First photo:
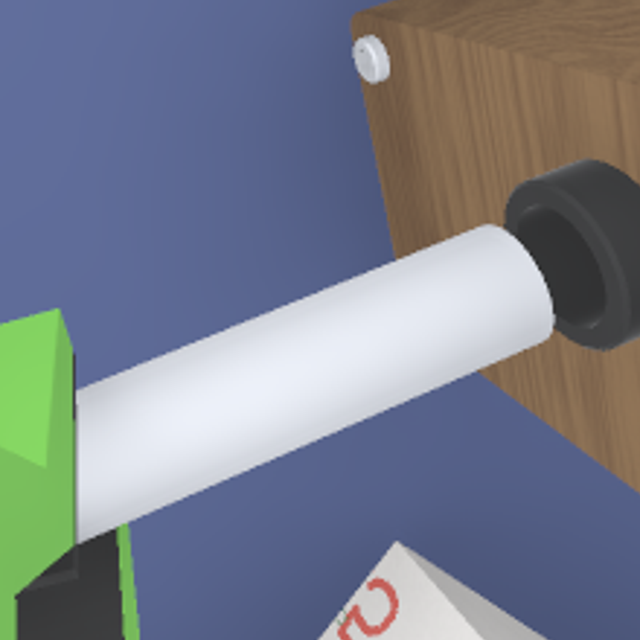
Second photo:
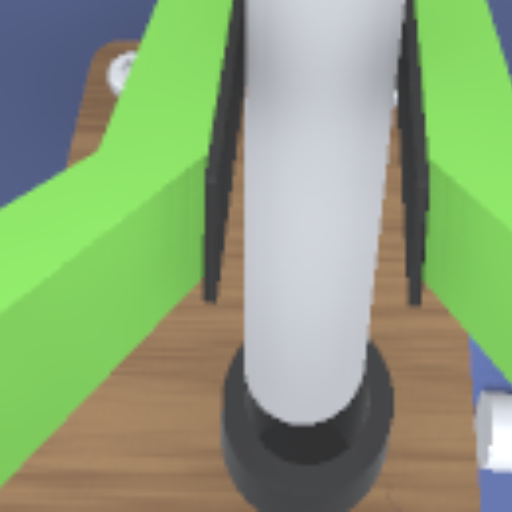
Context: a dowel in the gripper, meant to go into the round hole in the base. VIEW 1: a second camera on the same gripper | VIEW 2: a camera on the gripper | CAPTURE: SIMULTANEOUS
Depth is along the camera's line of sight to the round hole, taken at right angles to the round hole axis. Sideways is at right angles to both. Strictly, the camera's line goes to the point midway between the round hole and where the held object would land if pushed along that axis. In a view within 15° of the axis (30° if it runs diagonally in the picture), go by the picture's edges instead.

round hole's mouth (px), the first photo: (559, 266)
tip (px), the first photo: (510, 283)
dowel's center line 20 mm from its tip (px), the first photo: (313, 366)
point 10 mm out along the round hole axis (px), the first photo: (462, 305)
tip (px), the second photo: (304, 357)
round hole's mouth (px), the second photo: (308, 395)
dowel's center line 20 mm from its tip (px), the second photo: (311, 234)
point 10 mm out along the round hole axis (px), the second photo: (313, 339)
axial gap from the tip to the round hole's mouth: 4.2 mm
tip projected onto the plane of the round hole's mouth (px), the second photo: (302, 380)
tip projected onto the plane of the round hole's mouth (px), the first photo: (550, 267)

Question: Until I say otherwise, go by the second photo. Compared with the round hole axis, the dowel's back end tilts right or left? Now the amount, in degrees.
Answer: 1° left

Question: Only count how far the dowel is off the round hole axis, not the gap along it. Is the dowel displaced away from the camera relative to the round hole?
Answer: Yes

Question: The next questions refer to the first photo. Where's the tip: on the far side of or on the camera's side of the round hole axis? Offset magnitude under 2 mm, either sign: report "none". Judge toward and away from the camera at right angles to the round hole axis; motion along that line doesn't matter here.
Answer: none

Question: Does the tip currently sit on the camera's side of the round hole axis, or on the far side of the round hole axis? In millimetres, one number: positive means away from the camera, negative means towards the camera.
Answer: 1.4
